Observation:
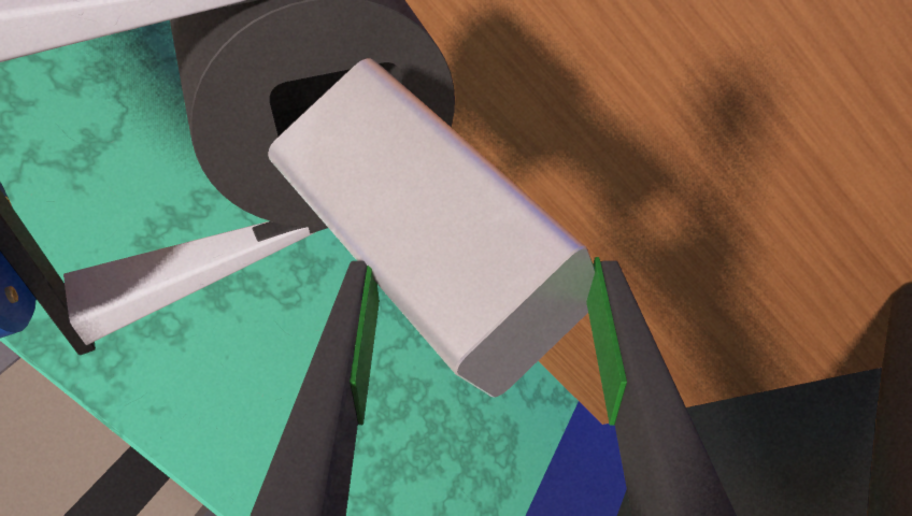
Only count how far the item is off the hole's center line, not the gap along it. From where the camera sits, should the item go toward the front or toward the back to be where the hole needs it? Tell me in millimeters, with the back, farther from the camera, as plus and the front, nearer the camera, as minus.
+9.9 mm

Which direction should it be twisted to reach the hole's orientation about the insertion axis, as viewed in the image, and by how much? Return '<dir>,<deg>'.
clockwise,26

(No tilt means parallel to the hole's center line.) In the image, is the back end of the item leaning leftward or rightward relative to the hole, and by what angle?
Rightward, 16°

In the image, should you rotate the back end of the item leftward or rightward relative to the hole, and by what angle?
Leftward, 16°

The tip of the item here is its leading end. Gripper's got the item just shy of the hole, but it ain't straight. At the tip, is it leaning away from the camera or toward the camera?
Toward

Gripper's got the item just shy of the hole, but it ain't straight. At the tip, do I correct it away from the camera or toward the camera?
Away

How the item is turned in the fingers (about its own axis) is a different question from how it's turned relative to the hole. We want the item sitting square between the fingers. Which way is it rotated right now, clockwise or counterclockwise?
Right now it's rotated counterclockwise, by 22°.

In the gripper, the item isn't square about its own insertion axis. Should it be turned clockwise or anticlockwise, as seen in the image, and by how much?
clockwise, 22°

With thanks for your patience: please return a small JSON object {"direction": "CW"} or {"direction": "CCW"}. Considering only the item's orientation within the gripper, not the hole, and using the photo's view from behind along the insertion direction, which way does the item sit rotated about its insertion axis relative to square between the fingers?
{"direction": "CCW"}
